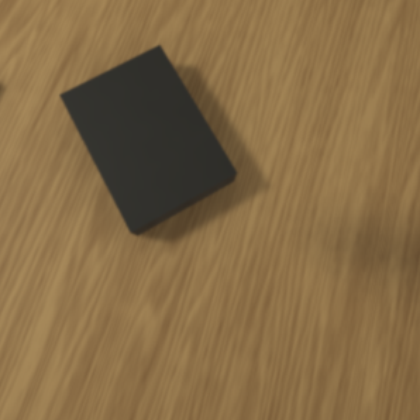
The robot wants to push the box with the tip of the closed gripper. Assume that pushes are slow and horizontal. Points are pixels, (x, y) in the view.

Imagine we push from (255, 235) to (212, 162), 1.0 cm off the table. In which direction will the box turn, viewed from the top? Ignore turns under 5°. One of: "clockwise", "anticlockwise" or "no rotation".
anticlockwise
